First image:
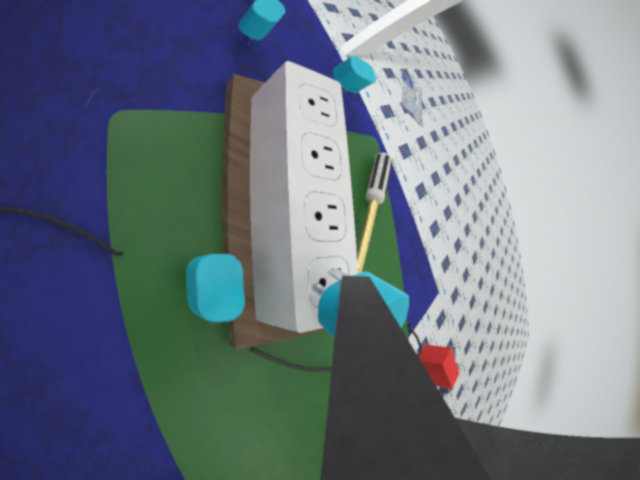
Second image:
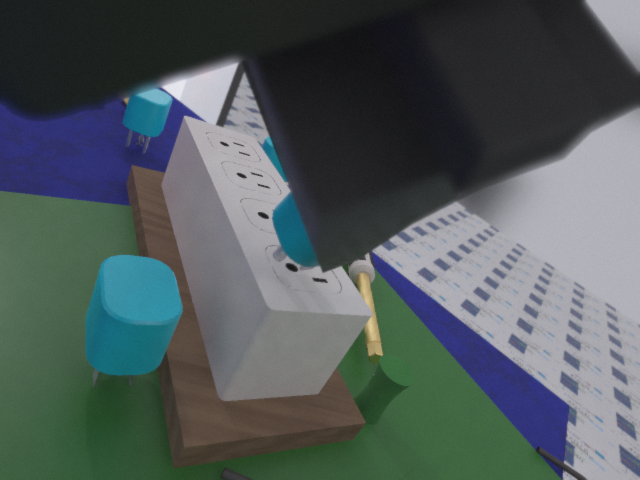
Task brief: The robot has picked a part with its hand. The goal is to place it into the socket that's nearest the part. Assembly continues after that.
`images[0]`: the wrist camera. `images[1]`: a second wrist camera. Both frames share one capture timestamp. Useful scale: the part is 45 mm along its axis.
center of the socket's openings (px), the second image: (303, 269)
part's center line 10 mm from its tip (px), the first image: (335, 291)
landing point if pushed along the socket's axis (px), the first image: (317, 282)
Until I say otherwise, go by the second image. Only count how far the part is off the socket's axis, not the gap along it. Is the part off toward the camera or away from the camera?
toward the camera
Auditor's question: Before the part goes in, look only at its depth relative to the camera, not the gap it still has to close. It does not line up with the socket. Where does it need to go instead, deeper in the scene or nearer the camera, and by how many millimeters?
Deeper in the scene, 5.7 mm
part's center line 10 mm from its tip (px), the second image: (303, 243)
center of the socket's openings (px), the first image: (330, 281)
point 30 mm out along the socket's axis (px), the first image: (369, 281)
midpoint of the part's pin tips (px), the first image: (323, 283)
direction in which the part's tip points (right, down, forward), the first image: [-0.59, -0.33, 0.74]
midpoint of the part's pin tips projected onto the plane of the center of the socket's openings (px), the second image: (283, 266)
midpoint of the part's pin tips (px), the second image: (289, 255)
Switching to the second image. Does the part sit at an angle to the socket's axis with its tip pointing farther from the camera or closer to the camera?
farther
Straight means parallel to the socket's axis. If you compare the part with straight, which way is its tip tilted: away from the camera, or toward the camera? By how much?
Away from the camera, 21 degrees
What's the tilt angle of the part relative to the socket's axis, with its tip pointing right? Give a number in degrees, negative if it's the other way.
-15
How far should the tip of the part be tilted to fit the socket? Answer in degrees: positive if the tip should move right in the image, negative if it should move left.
+15°
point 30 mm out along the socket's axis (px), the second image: (337, 208)
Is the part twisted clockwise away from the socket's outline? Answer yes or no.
No
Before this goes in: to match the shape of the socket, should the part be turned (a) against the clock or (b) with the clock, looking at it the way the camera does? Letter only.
b
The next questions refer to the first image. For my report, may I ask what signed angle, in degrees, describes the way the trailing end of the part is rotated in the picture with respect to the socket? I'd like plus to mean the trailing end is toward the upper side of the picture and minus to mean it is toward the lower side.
-25°
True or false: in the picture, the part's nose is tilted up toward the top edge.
True
